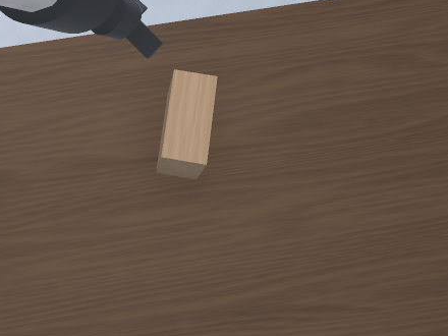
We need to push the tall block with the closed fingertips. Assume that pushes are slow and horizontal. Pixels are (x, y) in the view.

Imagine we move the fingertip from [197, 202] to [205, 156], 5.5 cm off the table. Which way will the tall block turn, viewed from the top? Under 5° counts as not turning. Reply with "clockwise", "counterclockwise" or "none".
counterclockwise
